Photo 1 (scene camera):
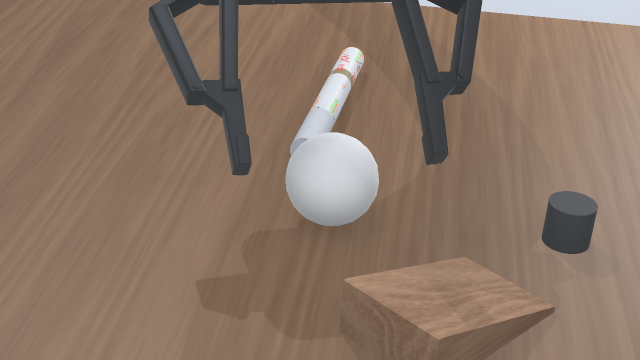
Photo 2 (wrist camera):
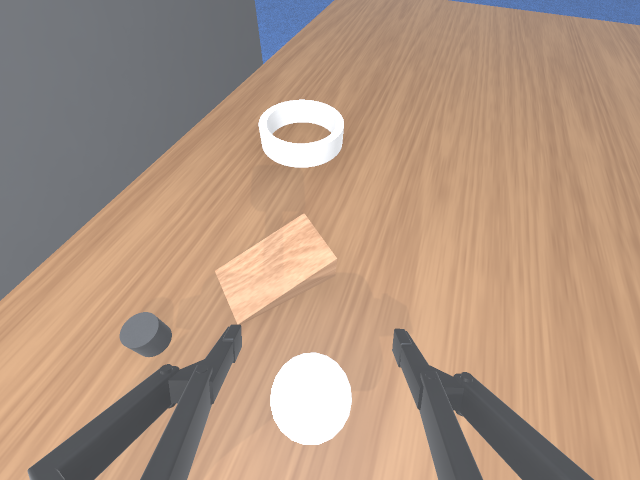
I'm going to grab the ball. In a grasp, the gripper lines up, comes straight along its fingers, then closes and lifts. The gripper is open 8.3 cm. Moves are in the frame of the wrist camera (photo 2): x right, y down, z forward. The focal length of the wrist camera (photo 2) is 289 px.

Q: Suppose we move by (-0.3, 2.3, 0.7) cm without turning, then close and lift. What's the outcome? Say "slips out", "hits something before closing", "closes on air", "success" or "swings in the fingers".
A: success

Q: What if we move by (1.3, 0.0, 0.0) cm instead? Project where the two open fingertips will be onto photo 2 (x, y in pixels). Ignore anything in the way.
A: (265, 335) and (416, 339)

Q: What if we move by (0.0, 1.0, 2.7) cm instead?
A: (252, 337) and (381, 340)

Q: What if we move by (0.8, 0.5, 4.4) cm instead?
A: (270, 322) and (388, 325)
